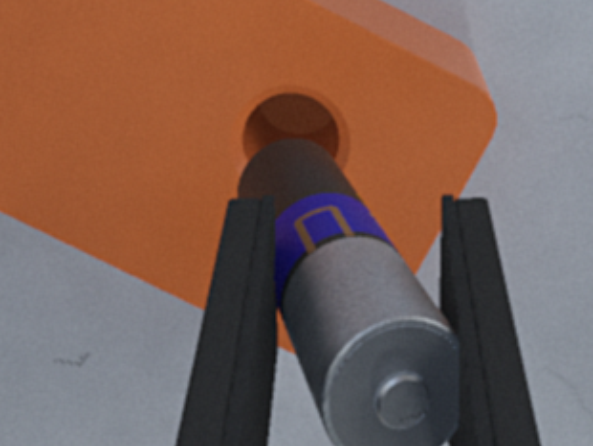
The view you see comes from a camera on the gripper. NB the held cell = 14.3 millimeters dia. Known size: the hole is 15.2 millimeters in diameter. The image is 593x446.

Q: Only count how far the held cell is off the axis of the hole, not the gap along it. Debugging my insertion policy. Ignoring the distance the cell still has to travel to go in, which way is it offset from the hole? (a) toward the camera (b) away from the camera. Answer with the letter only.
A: a
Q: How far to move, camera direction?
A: 1.3 mm away from the camera.
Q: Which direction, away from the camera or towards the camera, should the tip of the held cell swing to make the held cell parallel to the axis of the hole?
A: Towards
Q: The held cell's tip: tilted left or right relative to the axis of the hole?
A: Left
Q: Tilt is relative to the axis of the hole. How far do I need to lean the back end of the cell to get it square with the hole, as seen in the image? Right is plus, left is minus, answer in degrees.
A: -14.7°
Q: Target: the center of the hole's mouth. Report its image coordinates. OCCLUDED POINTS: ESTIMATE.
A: x=290, y=143
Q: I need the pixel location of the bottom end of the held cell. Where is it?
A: x=289, y=188
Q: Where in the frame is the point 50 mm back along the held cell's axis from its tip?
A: x=399, y=395
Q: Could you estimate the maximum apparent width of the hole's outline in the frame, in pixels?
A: 98 px
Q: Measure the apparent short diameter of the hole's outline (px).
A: 94 px
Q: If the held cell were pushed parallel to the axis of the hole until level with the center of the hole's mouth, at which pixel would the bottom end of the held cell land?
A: x=297, y=136
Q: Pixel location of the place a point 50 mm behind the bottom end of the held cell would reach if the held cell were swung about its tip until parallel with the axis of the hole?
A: x=251, y=419
